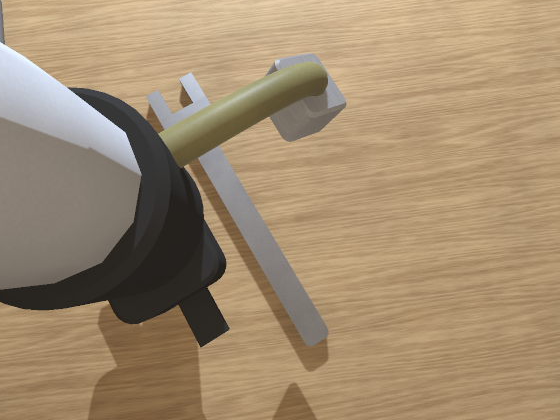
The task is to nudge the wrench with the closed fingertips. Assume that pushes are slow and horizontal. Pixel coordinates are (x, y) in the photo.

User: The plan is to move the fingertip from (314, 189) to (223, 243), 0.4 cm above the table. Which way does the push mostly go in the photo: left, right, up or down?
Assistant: left

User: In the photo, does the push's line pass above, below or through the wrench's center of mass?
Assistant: Below it

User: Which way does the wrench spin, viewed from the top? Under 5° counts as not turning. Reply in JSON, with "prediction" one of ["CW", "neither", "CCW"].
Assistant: {"prediction": "CW"}
